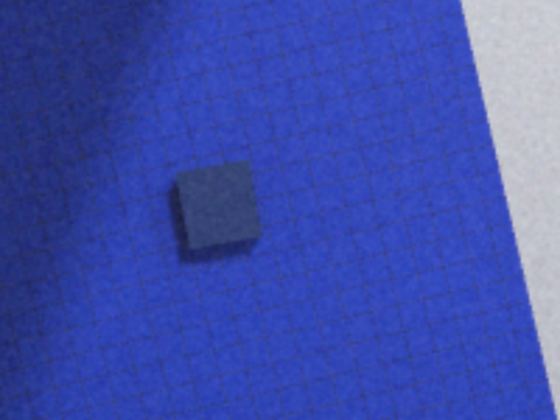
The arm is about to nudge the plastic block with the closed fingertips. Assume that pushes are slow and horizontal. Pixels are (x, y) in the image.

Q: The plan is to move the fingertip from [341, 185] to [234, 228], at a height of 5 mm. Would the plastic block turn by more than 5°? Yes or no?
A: Yes

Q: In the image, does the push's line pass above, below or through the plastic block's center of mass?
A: Below it

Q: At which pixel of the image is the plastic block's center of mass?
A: [220, 204]
